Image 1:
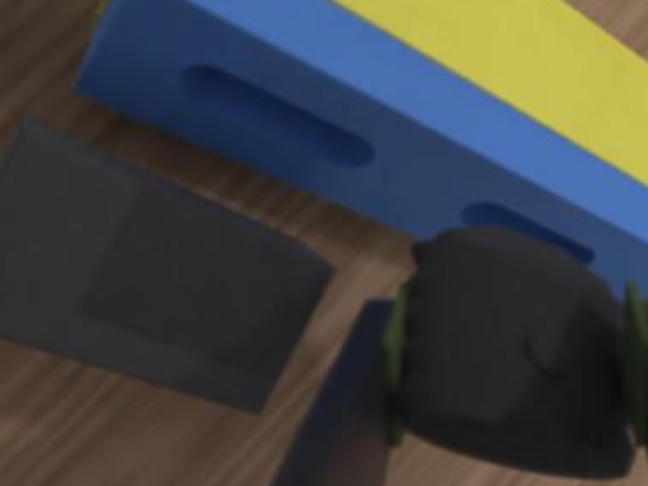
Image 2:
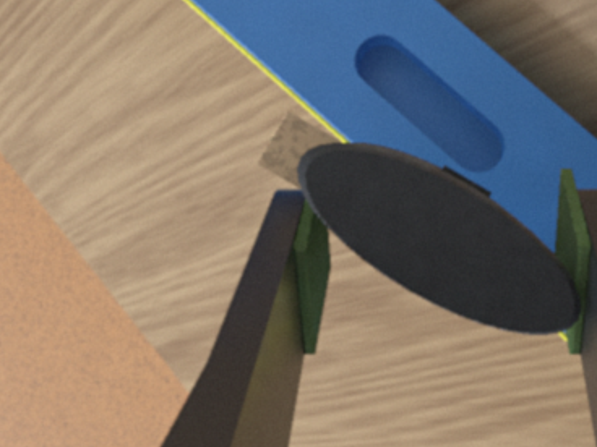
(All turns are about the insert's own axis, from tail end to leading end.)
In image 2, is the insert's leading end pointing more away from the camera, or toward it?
away
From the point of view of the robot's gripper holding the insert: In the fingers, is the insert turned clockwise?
yes
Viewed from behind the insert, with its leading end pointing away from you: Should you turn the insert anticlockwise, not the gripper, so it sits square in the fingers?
yes
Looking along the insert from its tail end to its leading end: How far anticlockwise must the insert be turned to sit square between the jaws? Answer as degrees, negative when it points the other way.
30
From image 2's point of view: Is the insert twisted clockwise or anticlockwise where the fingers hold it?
clockwise
